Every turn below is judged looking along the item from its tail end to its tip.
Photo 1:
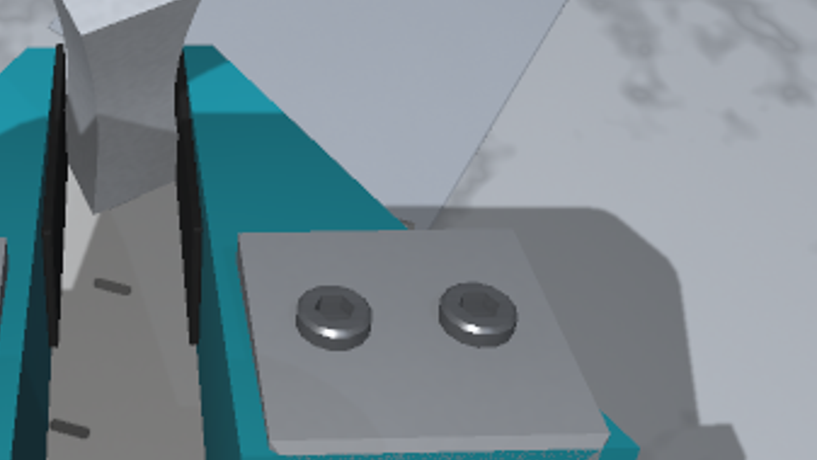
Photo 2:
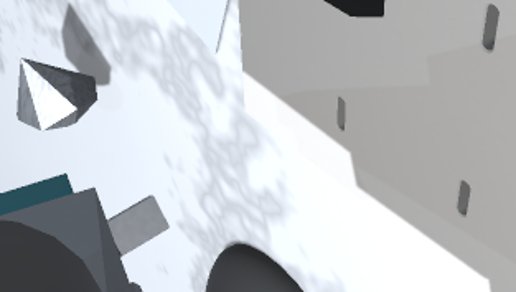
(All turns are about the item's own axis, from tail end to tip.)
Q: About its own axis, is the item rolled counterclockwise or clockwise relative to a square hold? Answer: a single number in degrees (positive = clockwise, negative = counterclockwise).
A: -24
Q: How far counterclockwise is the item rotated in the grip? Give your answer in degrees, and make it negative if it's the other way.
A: +24
